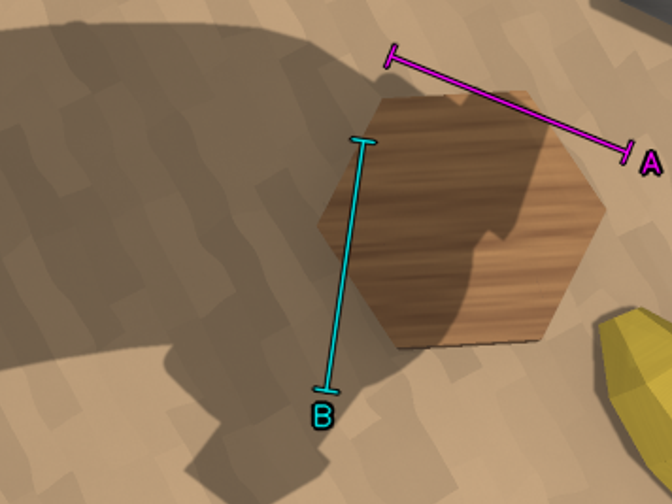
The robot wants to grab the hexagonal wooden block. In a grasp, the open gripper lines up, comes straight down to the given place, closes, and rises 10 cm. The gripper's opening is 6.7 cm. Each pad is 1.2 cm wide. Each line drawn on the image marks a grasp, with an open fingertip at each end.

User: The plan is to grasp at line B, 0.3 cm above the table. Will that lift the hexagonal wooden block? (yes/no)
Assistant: no
